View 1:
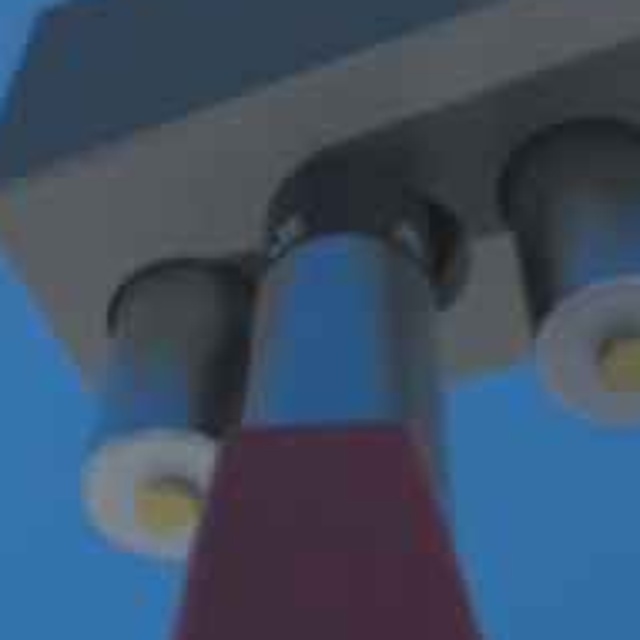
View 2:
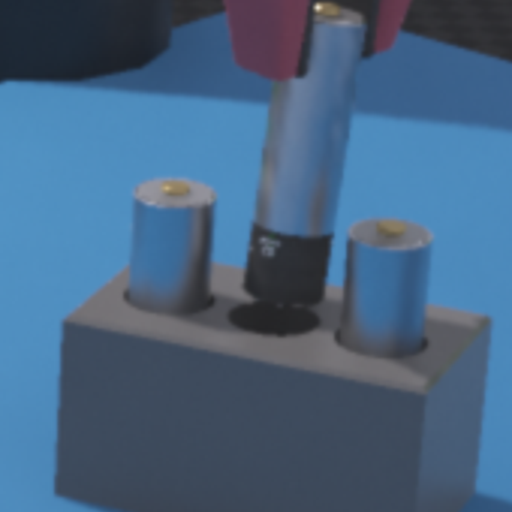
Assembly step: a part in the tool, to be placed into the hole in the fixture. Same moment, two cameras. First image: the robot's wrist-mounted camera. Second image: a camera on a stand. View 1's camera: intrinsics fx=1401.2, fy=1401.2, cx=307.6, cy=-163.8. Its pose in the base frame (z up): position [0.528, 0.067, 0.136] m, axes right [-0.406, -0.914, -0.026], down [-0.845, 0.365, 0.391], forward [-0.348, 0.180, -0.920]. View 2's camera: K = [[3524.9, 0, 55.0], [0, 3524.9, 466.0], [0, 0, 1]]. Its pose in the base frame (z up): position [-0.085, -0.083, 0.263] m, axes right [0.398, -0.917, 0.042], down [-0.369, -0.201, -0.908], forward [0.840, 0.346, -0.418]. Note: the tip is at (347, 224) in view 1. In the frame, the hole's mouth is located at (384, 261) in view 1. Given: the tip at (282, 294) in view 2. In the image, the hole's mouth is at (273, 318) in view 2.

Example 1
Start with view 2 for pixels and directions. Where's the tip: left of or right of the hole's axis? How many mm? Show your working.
Tip at (282, 294), hole at (273, 318)
Gap along the axis ≈ 2.0 mm
Pushed straight in, it lands at (282, 305)
Its miss has a component of 7.3 px right
Scale that way ≈ 5.8 px/mm
Offset = 7.3 / 5.8 = 1.3 mm
Answer: Right, 1.3 mm
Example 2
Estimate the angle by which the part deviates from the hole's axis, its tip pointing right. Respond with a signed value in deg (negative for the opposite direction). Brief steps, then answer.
Tip at (282, 294)
50 mm back along its center line: (325, 13)
If it were straight, that would be at (303, 17)
The difference has a component of 21.5 px right
At about 5.96 px/mm, that's 21.5 / 5.96 = 3.6 mm
Its rear end leans asin(3.6 / 50) = 4° that way, so its tip points left
Answer: -4
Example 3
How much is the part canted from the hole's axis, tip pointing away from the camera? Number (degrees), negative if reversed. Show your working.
If it were straight, the part would be seen about 68° from end-on
It's seen about 73° from end-on
Its rear end leans 73 - 68 = 5° away from the camera, so its tip points toward the camera
Answer: -5
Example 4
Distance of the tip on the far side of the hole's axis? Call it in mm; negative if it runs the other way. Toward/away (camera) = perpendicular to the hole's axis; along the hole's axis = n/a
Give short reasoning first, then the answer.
View 2: tip at (282, 294), hole at (273, 318)
View 1: tip at (347, 224), hole at (384, 261)
Let g be the gap along the axis, d the offset away from view 2's camera, and s the offset to the right in view 2
s ≈ 1.3 mm
In view 2 it looks 4.3 mm out along the axis: 0.93 g + 0.38 d = 4.3
In view 1 it looks -3.2 mm out along the axis: 0.64 g - 0.59 d - 0.49 s = -3.2
Solving: g = 2.0 mm, d = 6.5 mm
Answer: 6.5
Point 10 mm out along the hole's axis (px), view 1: (387, 340)
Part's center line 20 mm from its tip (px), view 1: (345, 371)
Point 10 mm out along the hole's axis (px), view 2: (277, 264)
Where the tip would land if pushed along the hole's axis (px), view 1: (347, 210)
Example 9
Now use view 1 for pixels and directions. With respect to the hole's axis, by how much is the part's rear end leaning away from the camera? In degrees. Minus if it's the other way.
-6
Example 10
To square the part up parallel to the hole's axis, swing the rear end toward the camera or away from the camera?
Away
